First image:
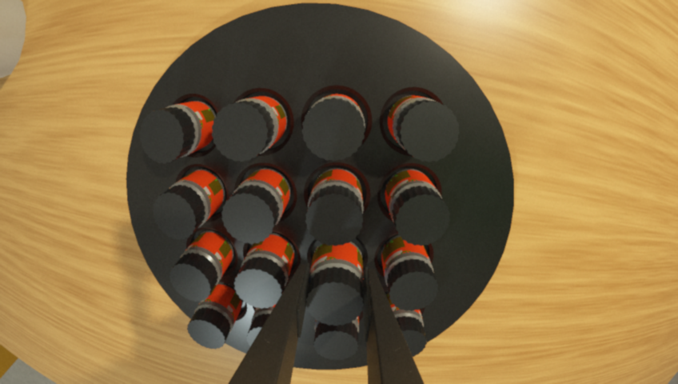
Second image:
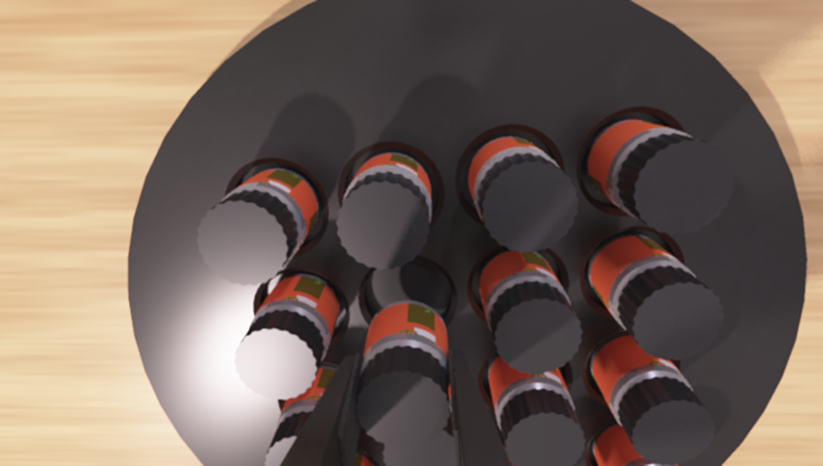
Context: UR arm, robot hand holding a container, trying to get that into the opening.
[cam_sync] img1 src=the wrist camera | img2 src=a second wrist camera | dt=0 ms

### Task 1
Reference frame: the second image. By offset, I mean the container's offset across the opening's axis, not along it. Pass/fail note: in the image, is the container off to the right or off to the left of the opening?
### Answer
Off to the right
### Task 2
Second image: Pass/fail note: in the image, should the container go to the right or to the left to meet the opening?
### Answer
To the left
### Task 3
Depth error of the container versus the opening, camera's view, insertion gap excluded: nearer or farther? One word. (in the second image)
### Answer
farther
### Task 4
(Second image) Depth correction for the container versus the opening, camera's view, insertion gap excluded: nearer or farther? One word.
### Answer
nearer
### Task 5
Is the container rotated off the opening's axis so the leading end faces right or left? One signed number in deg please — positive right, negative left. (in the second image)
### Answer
0
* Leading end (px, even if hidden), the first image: [337, 257]
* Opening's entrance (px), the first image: [337, 258]
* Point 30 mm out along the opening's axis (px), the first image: [335, 288]
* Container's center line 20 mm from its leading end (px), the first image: [336, 278]
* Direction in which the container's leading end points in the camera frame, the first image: [0.03, -0.33, 0.94]
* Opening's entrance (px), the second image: [407, 300]
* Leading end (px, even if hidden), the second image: [407, 332]
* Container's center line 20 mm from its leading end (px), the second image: [405, 366]
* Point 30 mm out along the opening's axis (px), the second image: [404, 345]
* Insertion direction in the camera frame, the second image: [0.03, -0.33, 0.94]
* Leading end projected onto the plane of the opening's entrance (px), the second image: [408, 317]
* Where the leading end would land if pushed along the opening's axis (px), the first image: [338, 248]
